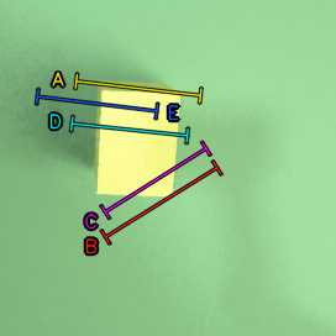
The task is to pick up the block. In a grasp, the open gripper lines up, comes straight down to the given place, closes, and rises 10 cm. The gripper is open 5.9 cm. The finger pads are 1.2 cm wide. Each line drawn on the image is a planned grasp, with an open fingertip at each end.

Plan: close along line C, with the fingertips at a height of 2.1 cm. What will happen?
It slips out as the fingers close.
